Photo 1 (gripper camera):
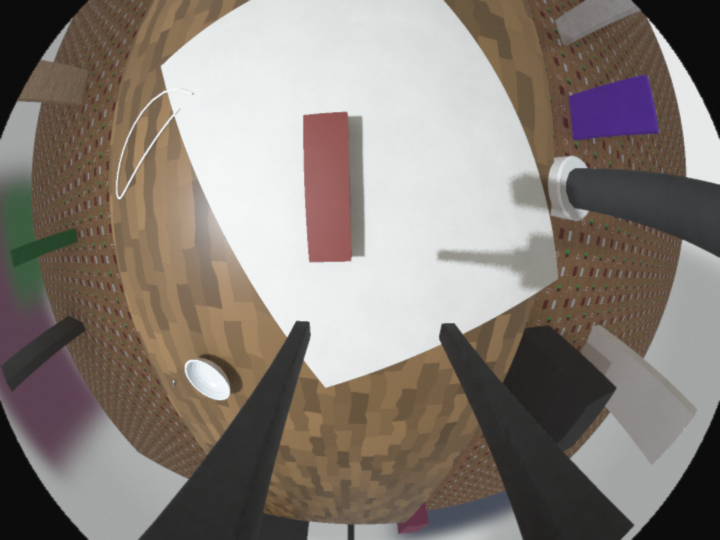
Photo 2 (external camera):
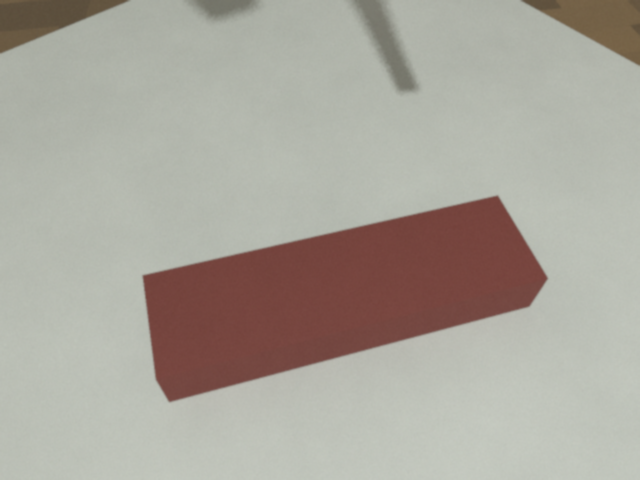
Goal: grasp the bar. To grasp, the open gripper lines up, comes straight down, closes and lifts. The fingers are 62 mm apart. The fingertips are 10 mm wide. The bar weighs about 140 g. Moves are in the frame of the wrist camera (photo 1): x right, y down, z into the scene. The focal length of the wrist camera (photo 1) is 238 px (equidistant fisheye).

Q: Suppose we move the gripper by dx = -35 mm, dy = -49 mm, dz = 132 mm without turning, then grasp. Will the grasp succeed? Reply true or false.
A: true

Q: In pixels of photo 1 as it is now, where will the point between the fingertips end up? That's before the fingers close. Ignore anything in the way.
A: [332, 249]

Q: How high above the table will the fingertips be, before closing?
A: 19 mm
